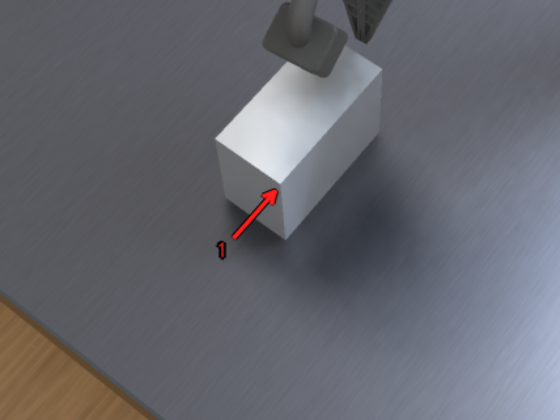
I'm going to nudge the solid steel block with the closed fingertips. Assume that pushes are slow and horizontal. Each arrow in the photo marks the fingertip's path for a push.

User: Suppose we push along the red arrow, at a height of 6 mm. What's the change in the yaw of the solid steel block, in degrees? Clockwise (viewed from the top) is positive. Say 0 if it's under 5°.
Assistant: 0
